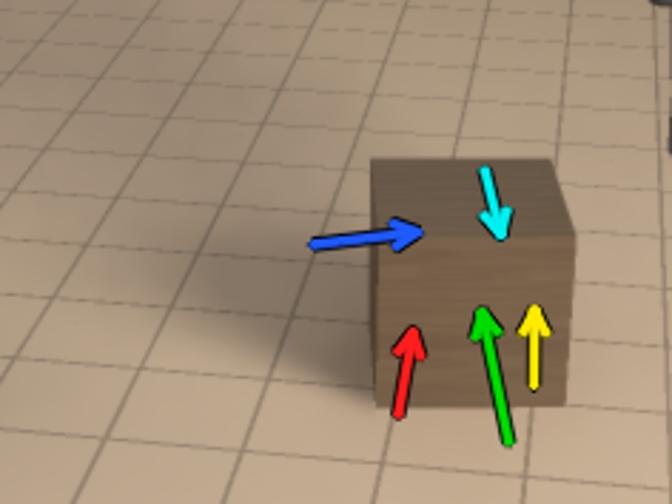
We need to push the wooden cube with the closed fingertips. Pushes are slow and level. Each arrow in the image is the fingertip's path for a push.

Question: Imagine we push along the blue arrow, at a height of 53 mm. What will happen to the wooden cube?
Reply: It slides along with almost no turn.
